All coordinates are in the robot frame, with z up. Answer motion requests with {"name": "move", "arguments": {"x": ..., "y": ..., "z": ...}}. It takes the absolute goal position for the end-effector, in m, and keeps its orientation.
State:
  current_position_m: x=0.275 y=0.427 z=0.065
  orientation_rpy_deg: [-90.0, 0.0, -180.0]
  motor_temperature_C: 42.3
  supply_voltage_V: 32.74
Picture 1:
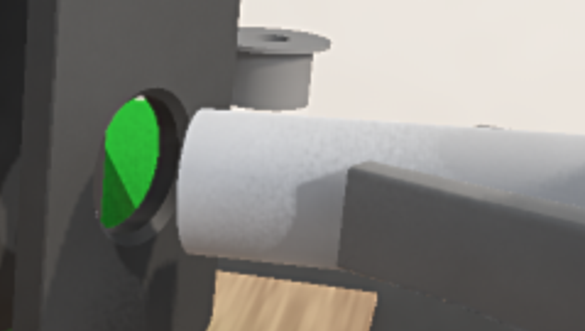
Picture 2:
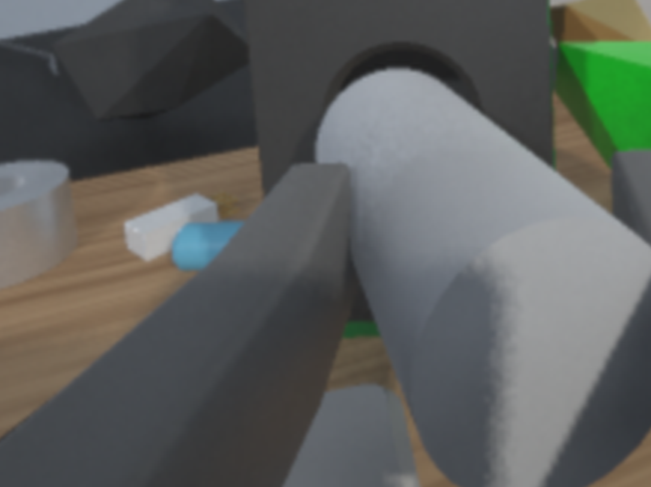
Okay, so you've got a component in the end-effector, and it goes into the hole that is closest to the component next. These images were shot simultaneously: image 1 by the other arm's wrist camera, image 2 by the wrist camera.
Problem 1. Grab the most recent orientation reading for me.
[-90.0, 0.0, -180.0]
